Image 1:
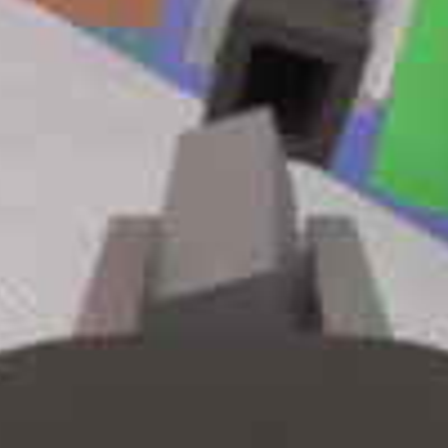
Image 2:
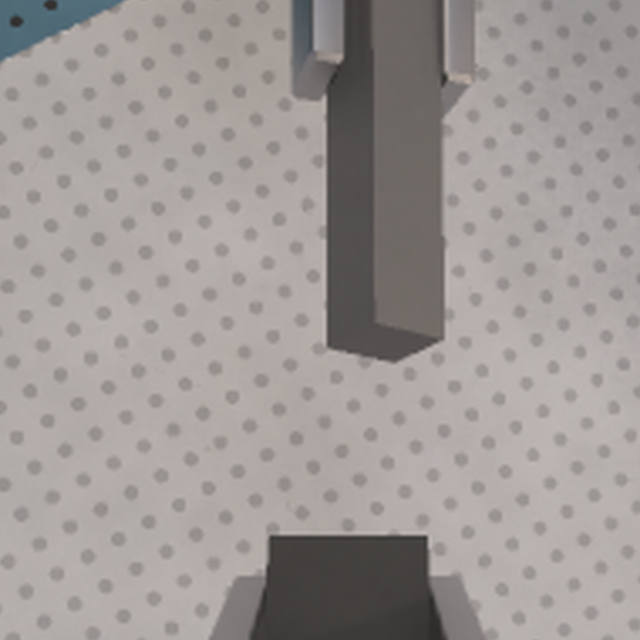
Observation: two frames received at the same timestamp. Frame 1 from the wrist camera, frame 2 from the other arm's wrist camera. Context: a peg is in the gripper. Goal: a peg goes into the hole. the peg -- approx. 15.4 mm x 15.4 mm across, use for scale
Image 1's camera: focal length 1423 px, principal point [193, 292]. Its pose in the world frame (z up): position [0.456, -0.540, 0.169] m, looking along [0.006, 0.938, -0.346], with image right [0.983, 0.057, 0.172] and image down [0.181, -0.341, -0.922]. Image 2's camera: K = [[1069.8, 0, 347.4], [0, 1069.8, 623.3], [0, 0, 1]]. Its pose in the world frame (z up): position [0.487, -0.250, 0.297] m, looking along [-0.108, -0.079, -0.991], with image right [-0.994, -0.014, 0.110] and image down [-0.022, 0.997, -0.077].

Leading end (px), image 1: [237, 164]
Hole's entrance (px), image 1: [283, 91]
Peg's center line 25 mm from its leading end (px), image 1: [235, 210]
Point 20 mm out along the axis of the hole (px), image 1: [281, 129]
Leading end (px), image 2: [385, 344]
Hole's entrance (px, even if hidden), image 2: [347, 556]
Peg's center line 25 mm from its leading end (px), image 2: [384, 211]
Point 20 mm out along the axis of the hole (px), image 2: [347, 446]
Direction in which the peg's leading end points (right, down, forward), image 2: [0.00, 1.00, -0.08]
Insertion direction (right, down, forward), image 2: [0.00, 0.98, -0.20]
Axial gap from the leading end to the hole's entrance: 39.9 mm
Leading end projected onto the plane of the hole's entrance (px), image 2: [386, 557]
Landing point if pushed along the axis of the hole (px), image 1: [248, 84]

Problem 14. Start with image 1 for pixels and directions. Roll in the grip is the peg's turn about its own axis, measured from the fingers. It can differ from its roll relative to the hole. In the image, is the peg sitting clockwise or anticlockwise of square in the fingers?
anticlockwise

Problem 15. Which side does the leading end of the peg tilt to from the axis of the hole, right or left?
Left

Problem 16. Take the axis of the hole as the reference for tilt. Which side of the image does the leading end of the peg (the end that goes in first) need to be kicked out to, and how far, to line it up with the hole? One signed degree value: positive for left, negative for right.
-2°

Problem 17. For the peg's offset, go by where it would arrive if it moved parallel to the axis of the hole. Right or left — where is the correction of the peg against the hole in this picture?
Right

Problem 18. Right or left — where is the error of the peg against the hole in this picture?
Left

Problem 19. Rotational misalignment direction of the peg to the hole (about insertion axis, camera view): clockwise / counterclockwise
counterclockwise

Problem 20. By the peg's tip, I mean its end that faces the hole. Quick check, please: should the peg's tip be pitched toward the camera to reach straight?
Yes

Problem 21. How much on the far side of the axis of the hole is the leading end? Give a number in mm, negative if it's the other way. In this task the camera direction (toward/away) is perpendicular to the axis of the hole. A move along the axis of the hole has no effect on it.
-0.7

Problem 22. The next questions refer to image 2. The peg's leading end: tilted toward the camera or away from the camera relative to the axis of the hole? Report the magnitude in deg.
Away, 7°

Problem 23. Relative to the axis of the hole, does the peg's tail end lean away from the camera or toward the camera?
Toward

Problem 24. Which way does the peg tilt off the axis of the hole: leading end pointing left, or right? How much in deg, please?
0°
